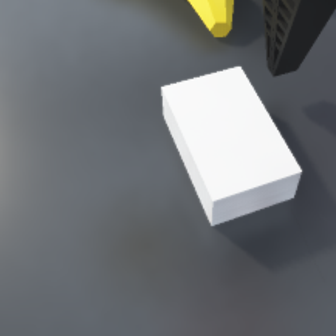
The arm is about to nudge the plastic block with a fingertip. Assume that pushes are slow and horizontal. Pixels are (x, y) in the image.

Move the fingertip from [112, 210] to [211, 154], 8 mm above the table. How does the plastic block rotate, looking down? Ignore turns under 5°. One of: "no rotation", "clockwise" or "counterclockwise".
no rotation
